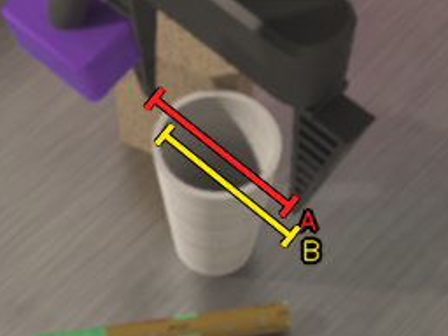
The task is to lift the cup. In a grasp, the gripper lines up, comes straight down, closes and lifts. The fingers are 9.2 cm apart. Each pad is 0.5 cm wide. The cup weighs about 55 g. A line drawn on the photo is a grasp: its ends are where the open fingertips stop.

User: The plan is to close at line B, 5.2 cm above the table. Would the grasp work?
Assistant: Yes
